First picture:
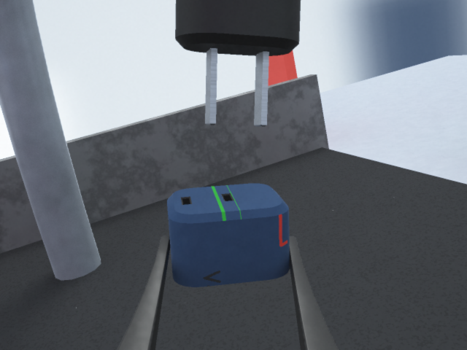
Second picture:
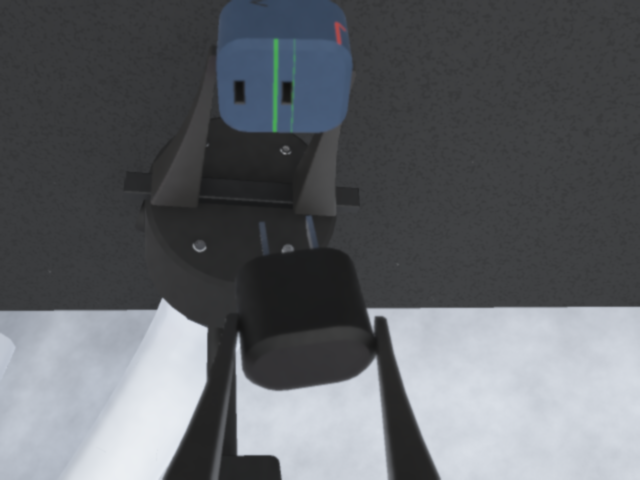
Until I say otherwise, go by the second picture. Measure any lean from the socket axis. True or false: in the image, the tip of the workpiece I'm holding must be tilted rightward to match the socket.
True

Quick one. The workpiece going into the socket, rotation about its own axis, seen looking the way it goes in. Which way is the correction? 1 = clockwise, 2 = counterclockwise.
1

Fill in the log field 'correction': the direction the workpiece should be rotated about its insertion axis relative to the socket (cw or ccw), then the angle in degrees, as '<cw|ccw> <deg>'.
cw 5

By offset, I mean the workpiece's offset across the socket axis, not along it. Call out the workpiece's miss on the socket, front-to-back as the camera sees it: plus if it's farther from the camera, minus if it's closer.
+25.0 mm

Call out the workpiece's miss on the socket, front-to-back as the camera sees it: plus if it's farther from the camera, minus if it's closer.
+25.0 mm

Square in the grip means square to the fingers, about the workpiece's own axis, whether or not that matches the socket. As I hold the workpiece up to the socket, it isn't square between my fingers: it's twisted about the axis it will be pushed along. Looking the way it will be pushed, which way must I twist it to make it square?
Clockwise

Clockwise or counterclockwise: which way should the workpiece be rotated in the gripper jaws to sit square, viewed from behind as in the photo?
Clockwise

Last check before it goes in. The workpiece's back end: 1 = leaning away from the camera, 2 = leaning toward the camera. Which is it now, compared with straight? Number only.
2

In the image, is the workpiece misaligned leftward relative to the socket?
No

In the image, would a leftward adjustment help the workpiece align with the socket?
Yes

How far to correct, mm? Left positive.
5.2 mm
